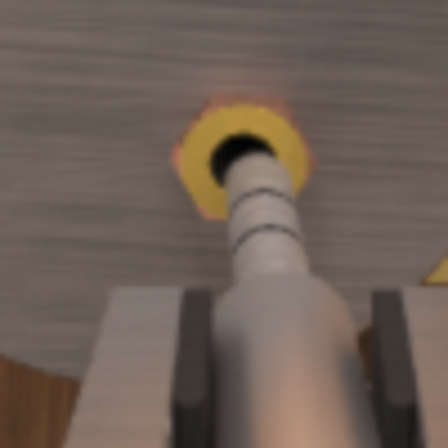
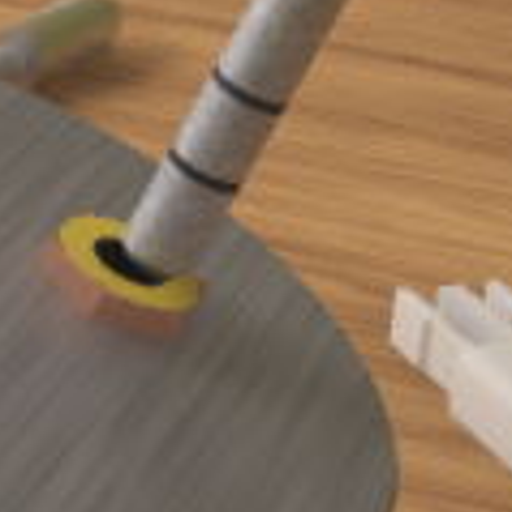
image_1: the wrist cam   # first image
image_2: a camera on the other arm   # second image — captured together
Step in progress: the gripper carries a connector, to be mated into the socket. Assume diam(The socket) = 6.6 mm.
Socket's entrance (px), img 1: (243, 164)
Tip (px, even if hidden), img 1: (257, 180)
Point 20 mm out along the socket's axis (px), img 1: (240, 258)
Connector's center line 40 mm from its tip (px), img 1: (290, 403)
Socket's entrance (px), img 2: (129, 262)
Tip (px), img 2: (152, 262)
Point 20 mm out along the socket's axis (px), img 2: (242, 57)
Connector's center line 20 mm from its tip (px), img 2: (269, 54)
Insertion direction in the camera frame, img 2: [-0.40, 0.79, 0.46]
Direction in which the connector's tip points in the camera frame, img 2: [-0.42, 0.82, 0.40]
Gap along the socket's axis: 0.3 mm
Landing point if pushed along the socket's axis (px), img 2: (150, 265)
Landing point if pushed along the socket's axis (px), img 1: (257, 179)
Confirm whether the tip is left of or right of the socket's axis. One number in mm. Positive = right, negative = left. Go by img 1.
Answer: 1.4
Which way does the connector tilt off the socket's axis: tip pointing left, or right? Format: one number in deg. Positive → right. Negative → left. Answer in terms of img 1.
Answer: -4
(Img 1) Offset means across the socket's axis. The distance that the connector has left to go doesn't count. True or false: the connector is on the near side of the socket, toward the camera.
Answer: False
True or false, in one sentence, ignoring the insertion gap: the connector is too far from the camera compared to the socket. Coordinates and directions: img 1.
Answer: True, it is too far from the camera.
